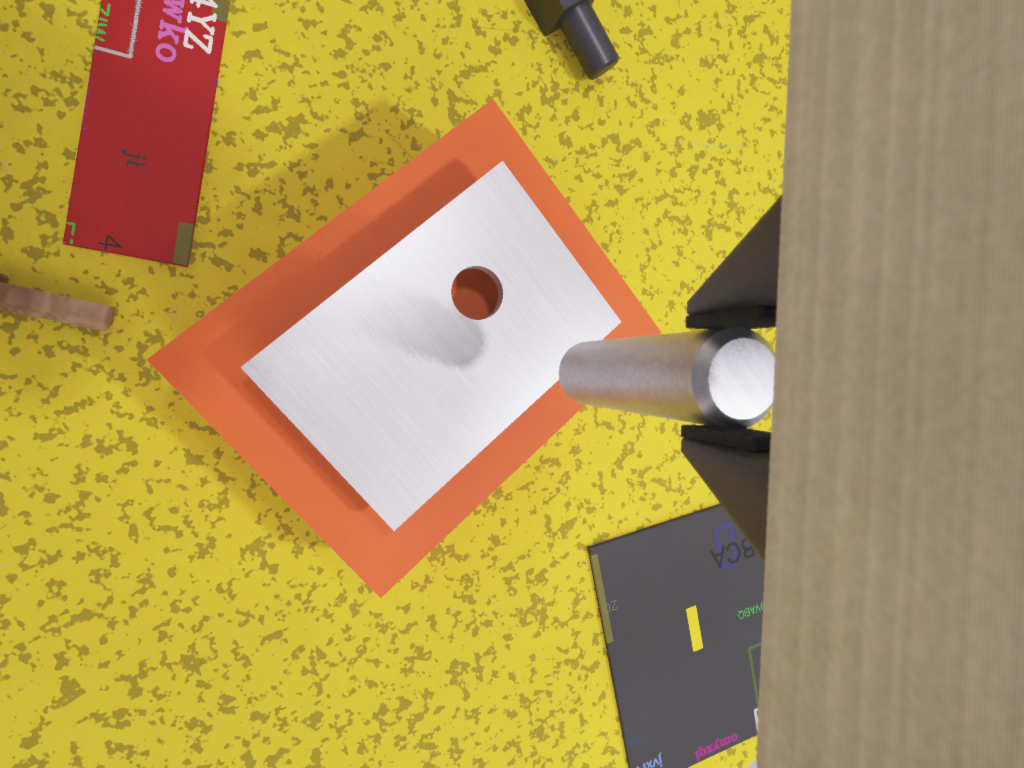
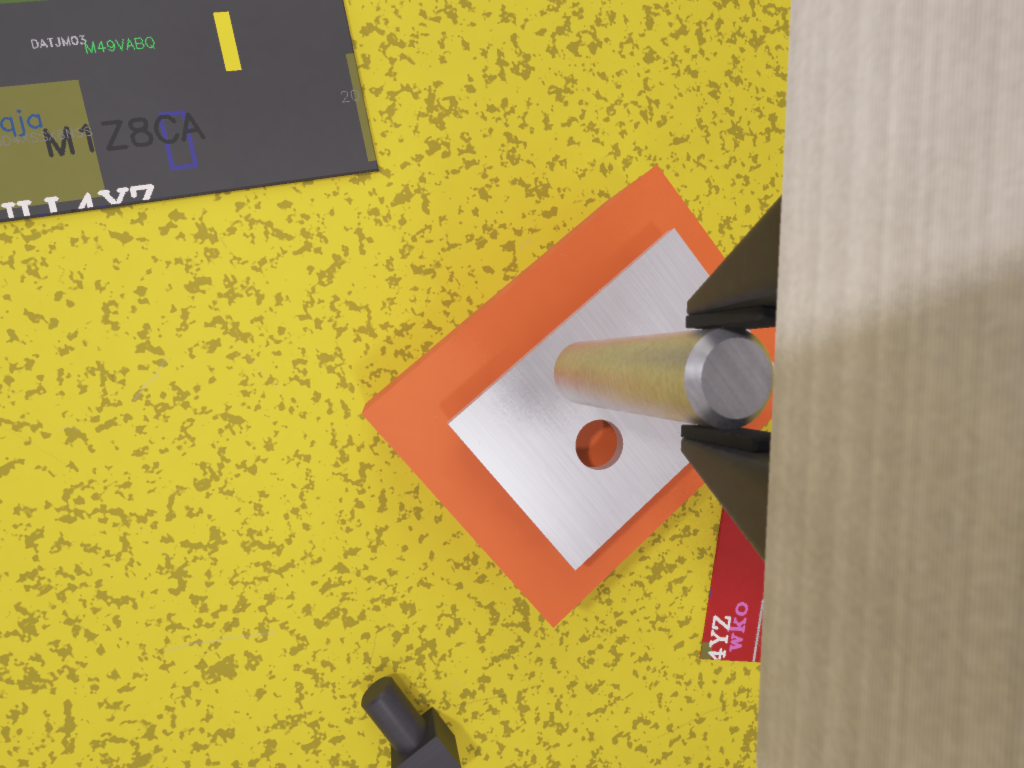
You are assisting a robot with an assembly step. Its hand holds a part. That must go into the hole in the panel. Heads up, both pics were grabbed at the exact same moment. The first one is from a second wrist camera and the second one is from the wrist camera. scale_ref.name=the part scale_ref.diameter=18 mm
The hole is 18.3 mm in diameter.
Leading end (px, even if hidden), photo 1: (585, 372)
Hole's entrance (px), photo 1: (477, 292)
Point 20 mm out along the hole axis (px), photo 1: (494, 285)
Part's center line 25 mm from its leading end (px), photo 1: (624, 374)
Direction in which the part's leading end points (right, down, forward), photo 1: [-0.26, -0.03, 0.96]
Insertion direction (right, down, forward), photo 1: [-0.31, -0.03, 0.95]
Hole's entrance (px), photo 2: (599, 444)
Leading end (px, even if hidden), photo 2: (581, 372)
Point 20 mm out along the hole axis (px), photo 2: (620, 452)
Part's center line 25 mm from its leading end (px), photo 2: (618, 374)
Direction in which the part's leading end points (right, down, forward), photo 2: [-0.26, -0.03, 0.96]
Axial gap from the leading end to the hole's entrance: 4.13 cm
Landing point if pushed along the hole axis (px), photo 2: (543, 370)
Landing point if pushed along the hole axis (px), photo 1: (535, 371)
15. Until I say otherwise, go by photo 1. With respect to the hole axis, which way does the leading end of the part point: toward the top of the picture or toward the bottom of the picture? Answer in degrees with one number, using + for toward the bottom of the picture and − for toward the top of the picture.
0
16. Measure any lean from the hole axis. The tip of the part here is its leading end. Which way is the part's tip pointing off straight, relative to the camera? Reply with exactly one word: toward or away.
away
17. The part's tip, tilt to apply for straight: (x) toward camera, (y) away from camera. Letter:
x
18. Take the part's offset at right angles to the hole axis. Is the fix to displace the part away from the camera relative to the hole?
No
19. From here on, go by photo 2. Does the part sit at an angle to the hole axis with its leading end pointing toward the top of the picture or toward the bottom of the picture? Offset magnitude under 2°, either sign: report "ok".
ok
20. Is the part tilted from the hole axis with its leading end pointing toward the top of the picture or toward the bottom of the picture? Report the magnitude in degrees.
1° down
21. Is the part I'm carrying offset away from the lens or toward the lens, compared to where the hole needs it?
It's offset toward the lens.
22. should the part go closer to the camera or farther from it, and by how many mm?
farther from the camera, 26.6 mm
